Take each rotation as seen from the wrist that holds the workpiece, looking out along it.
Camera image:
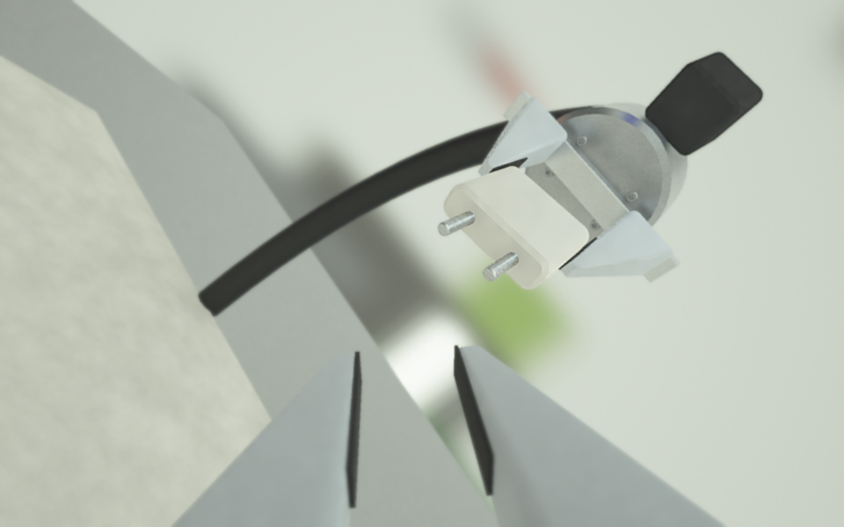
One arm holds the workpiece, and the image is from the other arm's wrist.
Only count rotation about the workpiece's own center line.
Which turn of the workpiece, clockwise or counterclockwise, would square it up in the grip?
Counterclockwise
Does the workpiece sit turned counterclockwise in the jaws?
No
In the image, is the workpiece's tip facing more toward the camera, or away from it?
Toward
